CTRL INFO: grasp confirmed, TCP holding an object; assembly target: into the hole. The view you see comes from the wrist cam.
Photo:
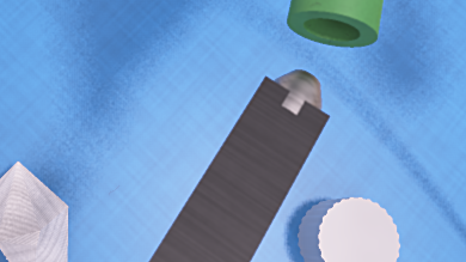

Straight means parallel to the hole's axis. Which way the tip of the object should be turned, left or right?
It should be turned to the left.
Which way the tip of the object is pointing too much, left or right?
It points too much to the right.
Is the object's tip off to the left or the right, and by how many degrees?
The right, 17°
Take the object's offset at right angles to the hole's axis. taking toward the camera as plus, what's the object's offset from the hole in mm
-1.7 mm
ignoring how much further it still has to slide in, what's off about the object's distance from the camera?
it's too far
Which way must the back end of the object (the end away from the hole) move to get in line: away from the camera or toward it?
Away from the camera
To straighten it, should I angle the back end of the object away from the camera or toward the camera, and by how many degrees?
Away from the camera, 14 degrees
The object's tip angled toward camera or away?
away
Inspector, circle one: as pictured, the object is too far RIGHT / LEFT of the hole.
Left
